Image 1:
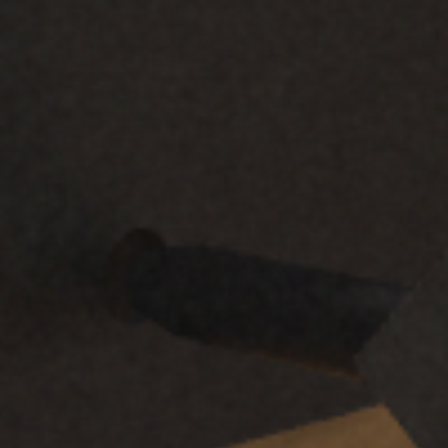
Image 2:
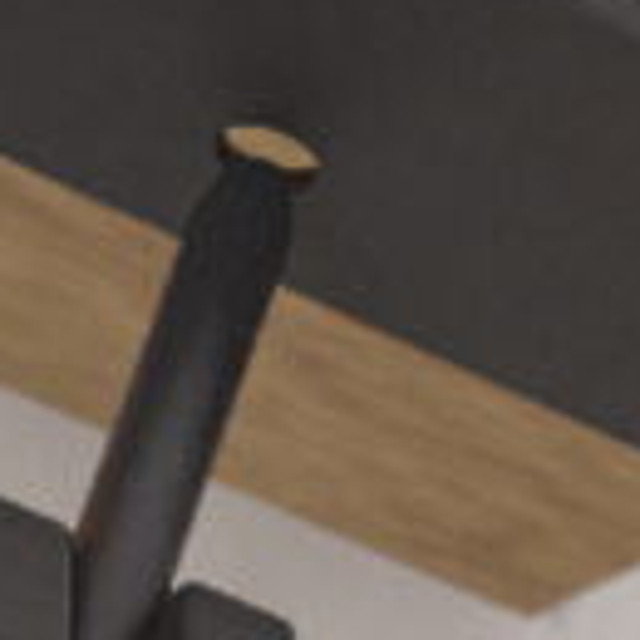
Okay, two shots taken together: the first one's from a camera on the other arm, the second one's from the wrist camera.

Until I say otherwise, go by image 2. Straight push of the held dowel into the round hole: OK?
Yes. It's lined up and straight, so push it straight in.
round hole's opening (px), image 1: (136, 277)
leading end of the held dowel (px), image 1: (148, 281)
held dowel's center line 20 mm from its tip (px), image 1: (365, 330)
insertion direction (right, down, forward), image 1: [-0.62, -0.16, 0.77]
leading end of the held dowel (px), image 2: (260, 176)
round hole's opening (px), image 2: (266, 160)
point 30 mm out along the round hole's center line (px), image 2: (119, 568)
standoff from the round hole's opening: 1 mm
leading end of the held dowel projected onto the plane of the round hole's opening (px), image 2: (265, 161)
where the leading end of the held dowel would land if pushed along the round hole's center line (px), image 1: (136, 278)
